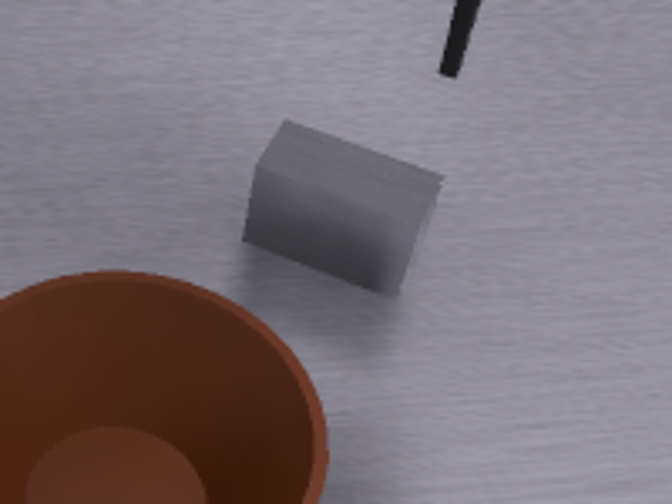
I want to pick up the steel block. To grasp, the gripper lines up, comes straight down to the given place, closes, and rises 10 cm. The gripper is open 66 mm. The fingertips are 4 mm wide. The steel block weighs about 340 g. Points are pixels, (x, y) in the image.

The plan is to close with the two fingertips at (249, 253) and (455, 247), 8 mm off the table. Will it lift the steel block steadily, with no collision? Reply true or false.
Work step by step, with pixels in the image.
Way in: clear.
The fingers overlap it by 26 mm from their tips.
They meet a corner or a slope.
That's too steep for friction to hold.
Answer: false
